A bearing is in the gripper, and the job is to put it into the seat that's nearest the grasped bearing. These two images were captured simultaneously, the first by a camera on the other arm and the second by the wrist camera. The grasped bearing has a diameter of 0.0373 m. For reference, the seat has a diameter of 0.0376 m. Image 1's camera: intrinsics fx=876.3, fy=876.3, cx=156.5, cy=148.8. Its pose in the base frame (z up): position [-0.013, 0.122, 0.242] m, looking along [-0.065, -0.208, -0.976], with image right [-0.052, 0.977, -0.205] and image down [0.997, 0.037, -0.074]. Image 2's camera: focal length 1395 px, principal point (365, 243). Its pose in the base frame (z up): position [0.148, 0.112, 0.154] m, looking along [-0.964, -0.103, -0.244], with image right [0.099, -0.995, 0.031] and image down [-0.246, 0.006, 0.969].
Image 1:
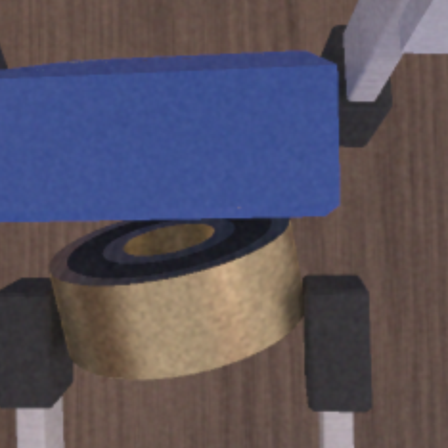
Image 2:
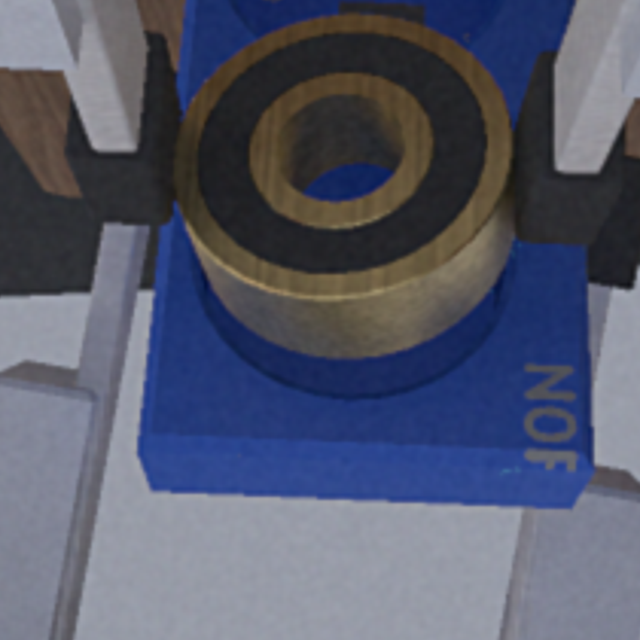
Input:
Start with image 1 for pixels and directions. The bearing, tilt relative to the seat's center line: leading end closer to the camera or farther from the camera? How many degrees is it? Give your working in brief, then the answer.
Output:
Leading end at (168, 239)
10 mm back along its center line: (181, 300)
If it were straight, that would be at (171, 302)
The difference has a component of 1.1 px farther from the camera
At about 1.92 px/mm, that's 1.1 / 1.92 = 0.6 mm
Its rear end leans asin(0.6 / 10) = 3° that way, so its leading end points closer to the camera
Answer: closer, 3 deg

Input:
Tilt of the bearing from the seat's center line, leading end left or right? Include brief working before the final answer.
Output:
Leading end at (168, 239)
10 mm back along its center line: (181, 300)
If it were straight, that would be at (171, 302)
The difference has a component of 10.3 px right
At about 6.48 px/mm, that's 10.3 / 6.48 = 1.6 mm
Its rear end leans asin(1.6 / 10) = 9° that way, so its leading end points left
Answer: left
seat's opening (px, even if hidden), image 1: (166, 185)
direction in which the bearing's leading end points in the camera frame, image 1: [-0.20, -0.96, -0.18]
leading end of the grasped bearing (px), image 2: (355, 214)
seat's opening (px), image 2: (354, 245)
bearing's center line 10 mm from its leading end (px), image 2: (344, 166)
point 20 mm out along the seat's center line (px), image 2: (358, 164)
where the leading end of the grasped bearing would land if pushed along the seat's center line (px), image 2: (353, 245)
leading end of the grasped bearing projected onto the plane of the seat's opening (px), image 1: (166, 185)

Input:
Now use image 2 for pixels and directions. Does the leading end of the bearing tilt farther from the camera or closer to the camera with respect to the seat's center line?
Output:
closer

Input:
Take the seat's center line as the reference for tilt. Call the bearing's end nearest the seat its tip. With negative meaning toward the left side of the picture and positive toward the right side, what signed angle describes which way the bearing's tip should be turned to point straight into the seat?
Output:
-9°

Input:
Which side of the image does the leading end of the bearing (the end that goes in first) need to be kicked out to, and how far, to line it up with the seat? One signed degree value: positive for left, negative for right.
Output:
9°
